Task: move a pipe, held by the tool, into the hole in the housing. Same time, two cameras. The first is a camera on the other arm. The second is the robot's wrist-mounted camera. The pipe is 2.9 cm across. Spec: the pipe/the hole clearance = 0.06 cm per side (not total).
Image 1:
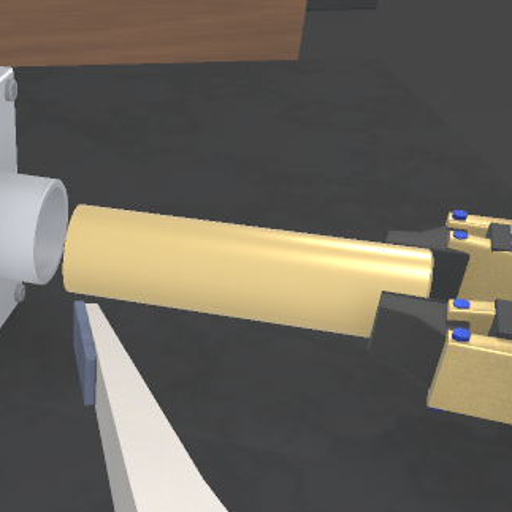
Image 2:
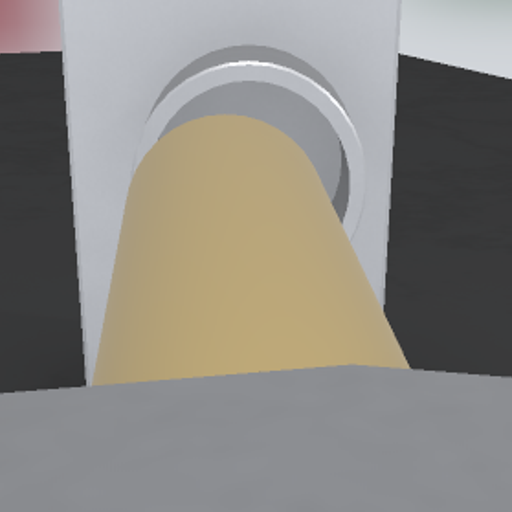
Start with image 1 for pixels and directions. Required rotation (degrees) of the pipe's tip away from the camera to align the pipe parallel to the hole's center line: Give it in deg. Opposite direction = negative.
3

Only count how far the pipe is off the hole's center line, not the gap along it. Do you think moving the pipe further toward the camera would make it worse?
Yes

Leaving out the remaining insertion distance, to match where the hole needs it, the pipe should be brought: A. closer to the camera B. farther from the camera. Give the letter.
B

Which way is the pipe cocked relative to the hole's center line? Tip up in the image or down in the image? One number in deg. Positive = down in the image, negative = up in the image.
1

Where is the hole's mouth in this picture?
(51,232)

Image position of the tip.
(75,248)

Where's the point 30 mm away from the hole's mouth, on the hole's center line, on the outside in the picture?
(138,246)

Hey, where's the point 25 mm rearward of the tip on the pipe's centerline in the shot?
(149,258)

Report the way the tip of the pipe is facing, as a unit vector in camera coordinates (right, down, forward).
[-0.96, -0.17, 0.22]

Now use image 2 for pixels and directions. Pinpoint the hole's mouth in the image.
(248,188)

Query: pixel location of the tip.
(226,220)

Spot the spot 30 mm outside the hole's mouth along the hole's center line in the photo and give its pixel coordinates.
(248,240)

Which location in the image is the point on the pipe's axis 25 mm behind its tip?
(232,269)

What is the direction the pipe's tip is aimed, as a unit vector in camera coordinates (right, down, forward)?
[-0.05, -0.49, 0.87]

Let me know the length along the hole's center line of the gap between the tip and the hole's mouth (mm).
9

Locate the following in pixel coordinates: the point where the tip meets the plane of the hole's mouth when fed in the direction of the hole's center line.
(227,205)

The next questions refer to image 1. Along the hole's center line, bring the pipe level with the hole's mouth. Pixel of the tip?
(48,244)
